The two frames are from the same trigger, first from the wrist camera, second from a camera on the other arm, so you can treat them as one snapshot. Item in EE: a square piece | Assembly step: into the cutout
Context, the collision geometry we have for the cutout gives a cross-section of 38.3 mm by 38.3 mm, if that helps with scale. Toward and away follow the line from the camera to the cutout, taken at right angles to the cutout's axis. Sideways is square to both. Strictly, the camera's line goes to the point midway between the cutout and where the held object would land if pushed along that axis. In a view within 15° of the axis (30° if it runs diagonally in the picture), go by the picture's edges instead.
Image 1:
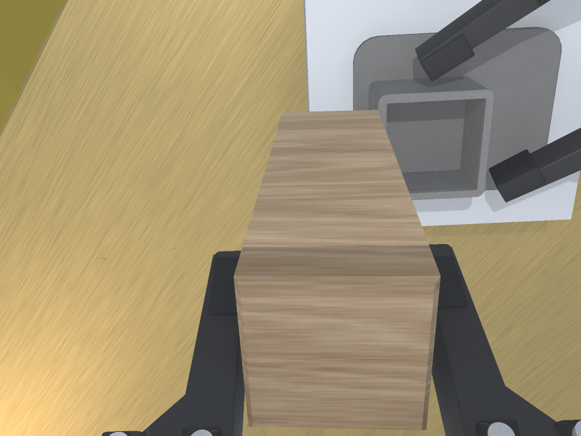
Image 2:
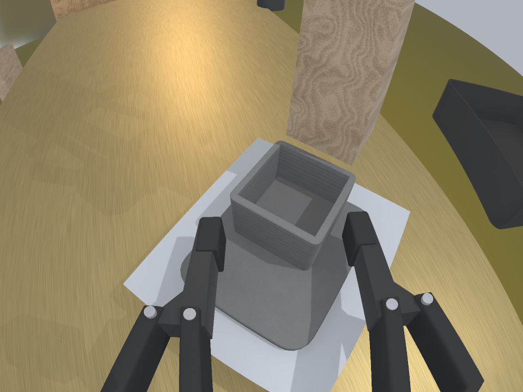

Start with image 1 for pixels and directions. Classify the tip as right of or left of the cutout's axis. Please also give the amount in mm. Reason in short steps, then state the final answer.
Tip at (330,155), cutout at (433,148)
Gap along the axis ≈ 1.1 mm
Pushed straight in, it lands at (330,154)
Its miss has a component of 95.7 px left
Scale that way ≈ 2.53 px/mm
Offset = 95.7 / 2.53 = 37.8 mm
Final answer: left, 37.8 mm
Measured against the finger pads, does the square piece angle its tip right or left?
right
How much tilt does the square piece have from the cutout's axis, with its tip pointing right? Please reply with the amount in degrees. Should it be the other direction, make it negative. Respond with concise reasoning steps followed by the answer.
Tip at (330,155)
50 mm back along its center line: (331,206)
If it were straight, that would be at (340,205)
The difference has a component of 7.9 px left
At about 3.15 px/mm, that's 7.9 / 3.15 = 2.5 mm
Its back end leans asin(2.5 / 50) = 3° that way, so its tip points right
Final answer: 3
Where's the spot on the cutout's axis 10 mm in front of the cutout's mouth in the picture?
(439,156)
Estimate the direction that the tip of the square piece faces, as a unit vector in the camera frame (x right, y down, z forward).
[0.06, -0.42, 0.91]
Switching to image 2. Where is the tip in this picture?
(332,133)
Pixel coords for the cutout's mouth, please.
(296,185)
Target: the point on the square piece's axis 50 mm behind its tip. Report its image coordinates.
(353,47)
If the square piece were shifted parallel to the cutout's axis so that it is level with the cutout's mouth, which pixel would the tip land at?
(331,134)
